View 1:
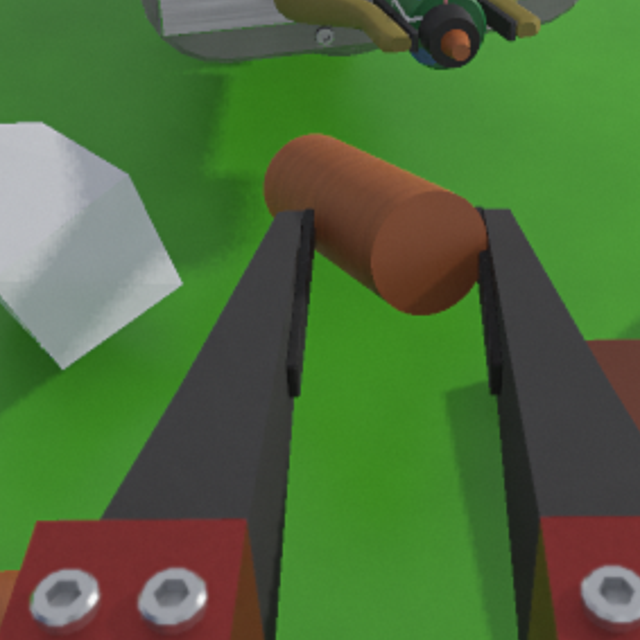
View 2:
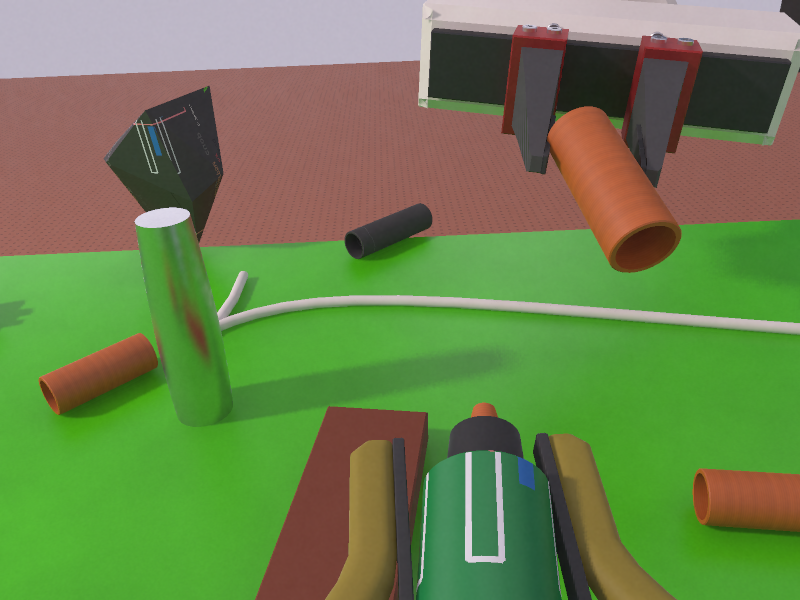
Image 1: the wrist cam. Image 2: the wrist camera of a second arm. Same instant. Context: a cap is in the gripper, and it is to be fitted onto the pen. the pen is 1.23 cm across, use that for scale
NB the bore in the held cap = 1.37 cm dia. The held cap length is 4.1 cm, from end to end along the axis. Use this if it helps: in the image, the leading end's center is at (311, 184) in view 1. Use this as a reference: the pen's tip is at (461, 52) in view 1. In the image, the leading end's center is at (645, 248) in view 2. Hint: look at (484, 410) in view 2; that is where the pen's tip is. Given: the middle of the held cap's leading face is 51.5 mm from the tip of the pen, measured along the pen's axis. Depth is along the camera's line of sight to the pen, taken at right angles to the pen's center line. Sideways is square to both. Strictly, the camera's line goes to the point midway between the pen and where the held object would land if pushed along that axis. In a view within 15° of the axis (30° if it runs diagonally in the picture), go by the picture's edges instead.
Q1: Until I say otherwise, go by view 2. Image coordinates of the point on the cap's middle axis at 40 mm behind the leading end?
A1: (579, 137)
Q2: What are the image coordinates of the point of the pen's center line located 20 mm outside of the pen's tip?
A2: (482, 327)
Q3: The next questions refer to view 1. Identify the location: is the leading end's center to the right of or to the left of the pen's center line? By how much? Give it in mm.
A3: left, 34.5 mm
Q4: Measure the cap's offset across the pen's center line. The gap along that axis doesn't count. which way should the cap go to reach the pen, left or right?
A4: right
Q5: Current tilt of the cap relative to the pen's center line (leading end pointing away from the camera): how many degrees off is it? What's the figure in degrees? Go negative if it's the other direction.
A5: 4
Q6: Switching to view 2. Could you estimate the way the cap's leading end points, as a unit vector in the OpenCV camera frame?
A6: [0.20, 0.76, -0.62]
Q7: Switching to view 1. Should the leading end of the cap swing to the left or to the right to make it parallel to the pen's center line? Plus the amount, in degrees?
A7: right, 19 deg
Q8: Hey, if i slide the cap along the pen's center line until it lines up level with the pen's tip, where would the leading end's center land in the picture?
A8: (285, 75)
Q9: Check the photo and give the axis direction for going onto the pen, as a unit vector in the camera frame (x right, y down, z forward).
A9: [-0.16, -0.48, 0.86]
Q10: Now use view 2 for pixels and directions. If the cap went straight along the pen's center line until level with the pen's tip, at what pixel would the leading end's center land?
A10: (708, 433)
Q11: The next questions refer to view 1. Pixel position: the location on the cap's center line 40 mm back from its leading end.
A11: (425, 251)
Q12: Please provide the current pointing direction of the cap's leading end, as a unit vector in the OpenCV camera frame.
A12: [-0.42, -0.26, 0.87]
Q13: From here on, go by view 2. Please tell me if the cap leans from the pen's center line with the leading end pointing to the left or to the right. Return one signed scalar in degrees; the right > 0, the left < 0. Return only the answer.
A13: 12
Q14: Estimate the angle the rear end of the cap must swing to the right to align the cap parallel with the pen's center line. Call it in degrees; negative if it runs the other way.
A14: 12
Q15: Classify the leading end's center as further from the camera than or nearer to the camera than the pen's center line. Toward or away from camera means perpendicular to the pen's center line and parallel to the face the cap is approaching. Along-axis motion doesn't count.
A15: further
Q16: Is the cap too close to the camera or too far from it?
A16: Too far
